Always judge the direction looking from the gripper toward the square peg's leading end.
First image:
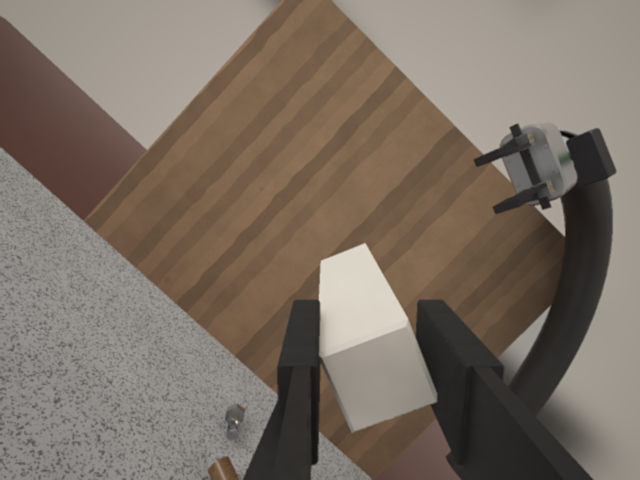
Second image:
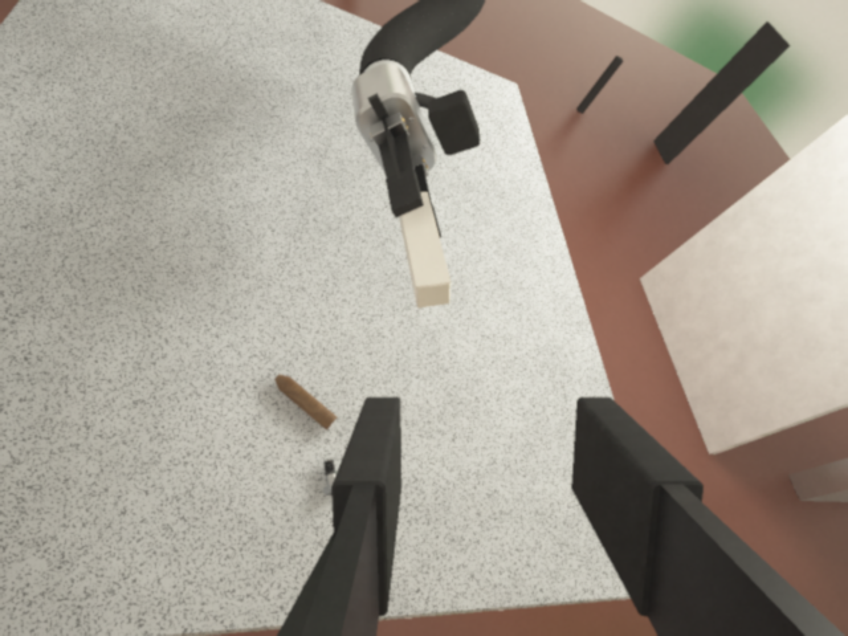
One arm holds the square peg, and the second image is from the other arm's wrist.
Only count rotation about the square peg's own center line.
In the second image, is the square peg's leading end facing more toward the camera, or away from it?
toward
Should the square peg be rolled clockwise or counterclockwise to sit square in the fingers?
clockwise
